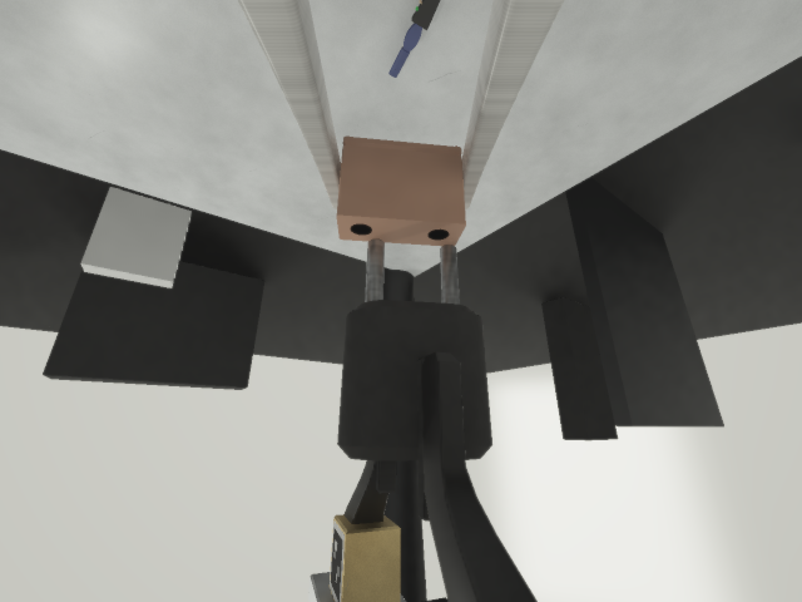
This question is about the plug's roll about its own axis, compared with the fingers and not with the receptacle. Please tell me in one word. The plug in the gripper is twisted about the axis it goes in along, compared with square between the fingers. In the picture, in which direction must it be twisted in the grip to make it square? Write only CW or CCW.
CW
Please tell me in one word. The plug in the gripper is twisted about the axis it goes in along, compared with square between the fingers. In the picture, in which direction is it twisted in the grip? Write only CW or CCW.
CCW
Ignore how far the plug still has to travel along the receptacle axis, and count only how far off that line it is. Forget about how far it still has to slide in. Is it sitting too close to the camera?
No
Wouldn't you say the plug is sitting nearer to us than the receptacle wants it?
No
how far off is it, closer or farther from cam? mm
farther, 5.9 mm
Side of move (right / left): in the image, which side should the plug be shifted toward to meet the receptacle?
Left
